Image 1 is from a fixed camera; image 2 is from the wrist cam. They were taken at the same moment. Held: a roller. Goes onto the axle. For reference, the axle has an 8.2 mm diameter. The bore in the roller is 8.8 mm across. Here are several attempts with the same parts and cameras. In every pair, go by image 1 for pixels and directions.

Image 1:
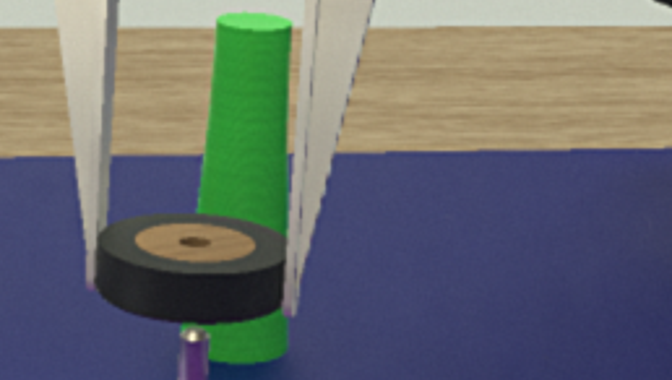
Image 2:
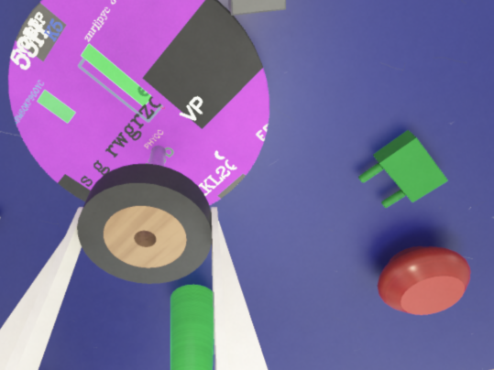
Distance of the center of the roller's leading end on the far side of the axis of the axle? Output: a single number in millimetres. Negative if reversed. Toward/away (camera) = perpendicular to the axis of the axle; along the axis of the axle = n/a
0.2
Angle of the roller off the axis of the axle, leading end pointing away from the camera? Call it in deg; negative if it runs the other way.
0
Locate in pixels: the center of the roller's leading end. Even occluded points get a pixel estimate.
(192, 292)

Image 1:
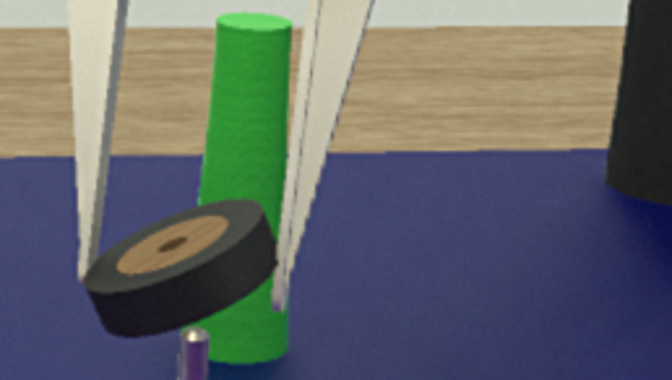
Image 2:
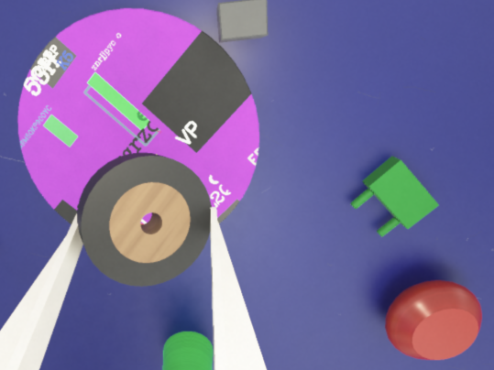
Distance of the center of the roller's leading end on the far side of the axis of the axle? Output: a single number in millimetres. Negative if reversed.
0.2
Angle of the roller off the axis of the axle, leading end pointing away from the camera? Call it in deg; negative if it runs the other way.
1
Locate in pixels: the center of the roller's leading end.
(192, 290)

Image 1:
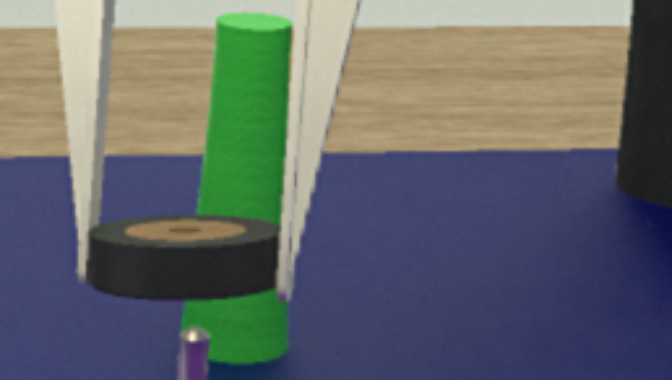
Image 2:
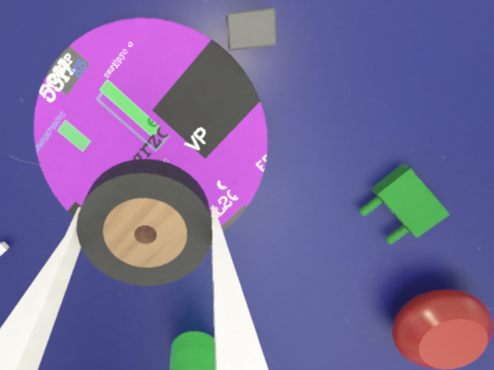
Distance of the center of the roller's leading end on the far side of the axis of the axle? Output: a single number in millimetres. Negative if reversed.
-3.6
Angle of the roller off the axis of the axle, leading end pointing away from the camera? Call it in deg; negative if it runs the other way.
-8
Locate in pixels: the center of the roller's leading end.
(186, 282)

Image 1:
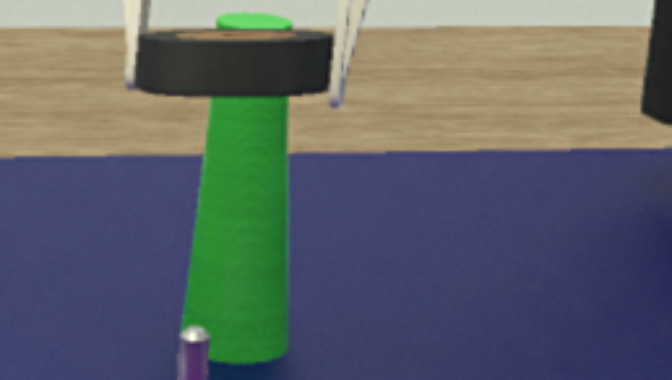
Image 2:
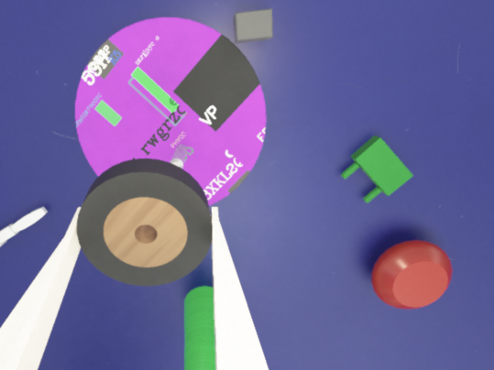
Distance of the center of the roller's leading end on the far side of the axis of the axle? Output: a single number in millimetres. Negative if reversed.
3.7
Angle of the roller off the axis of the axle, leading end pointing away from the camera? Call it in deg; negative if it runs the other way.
-9
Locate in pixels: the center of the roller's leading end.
(236, 89)

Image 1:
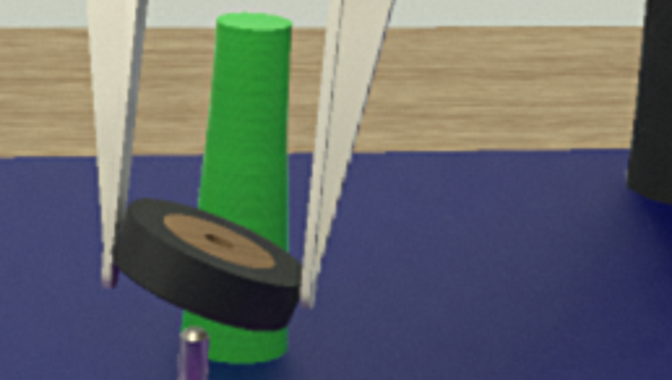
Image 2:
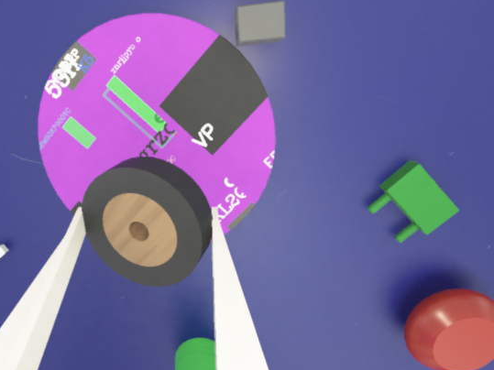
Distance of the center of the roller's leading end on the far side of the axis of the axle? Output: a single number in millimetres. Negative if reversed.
1.2
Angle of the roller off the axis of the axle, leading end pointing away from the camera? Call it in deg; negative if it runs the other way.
-3
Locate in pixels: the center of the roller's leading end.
(199, 288)
